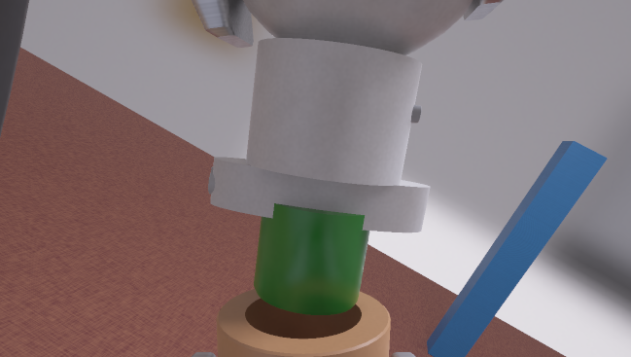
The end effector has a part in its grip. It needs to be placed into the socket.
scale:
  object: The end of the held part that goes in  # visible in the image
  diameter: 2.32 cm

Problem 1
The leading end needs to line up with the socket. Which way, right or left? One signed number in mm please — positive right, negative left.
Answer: 0
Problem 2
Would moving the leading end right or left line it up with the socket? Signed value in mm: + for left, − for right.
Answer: 0
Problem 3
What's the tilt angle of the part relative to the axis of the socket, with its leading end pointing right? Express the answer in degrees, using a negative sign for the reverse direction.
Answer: -7.6
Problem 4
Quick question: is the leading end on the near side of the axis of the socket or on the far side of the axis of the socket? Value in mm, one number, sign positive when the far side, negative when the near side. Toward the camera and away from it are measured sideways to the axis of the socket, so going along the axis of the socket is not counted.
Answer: 6
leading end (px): [305, 293]
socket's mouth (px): [303, 311]
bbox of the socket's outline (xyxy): [245, 290, 361, 338]
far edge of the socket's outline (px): [303, 290]
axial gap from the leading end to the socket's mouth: 2 mm
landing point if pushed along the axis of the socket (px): [305, 300]
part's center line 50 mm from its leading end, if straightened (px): [305, 53]
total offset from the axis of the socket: 6 mm
